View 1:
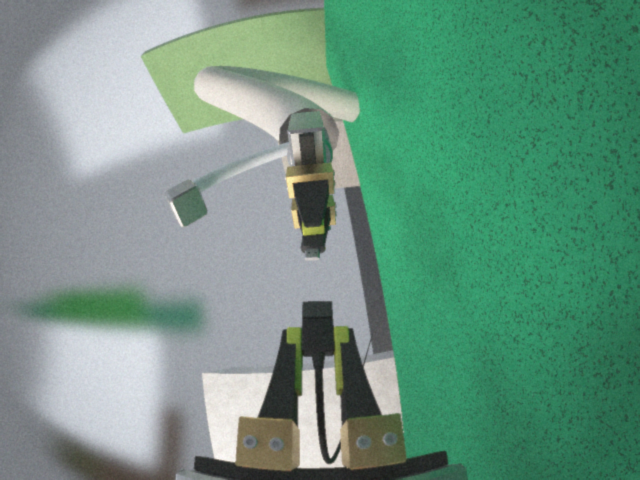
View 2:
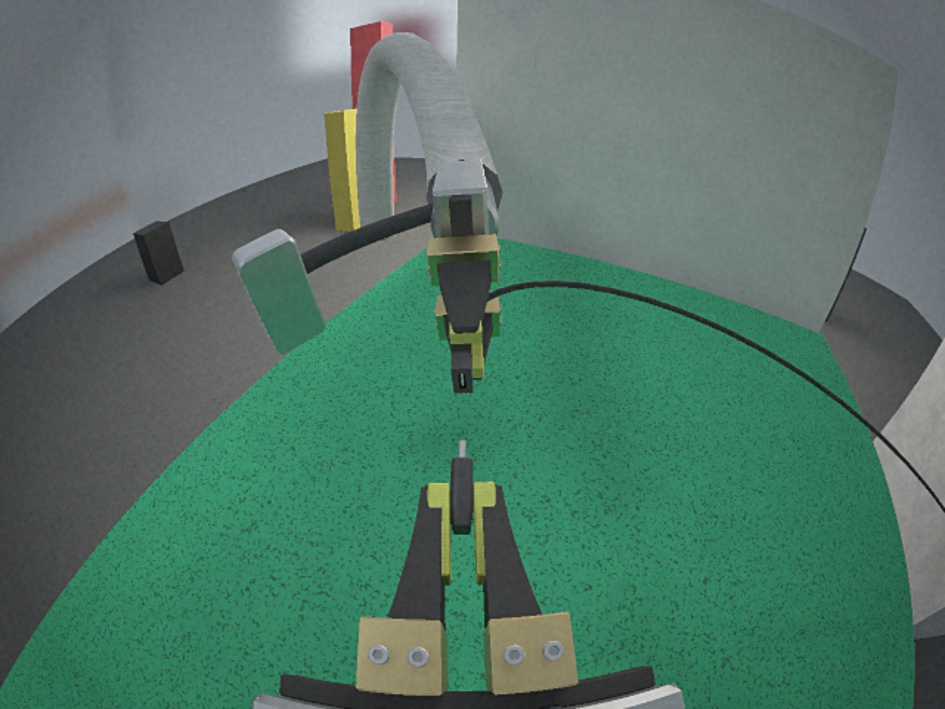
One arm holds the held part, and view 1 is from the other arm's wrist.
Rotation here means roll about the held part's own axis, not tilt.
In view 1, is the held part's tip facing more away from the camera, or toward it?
toward
